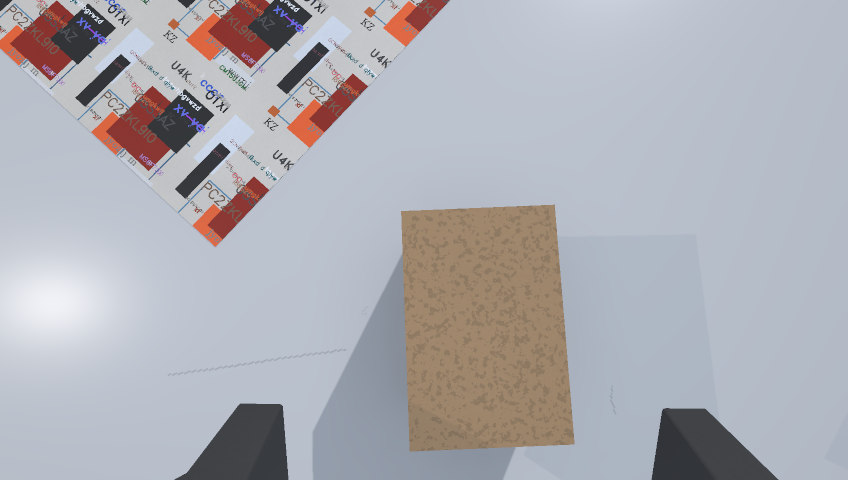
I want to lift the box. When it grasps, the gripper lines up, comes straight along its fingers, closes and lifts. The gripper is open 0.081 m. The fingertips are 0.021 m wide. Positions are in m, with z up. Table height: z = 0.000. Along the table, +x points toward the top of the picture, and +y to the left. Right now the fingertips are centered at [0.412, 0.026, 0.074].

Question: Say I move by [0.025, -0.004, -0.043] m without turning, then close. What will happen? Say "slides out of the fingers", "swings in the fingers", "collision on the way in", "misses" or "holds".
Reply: holds

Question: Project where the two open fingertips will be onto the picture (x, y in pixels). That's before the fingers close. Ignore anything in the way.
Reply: [340, 329] and [603, 331]

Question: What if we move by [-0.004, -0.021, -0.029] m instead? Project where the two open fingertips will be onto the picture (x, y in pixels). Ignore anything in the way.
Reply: [392, 435] and [688, 438]
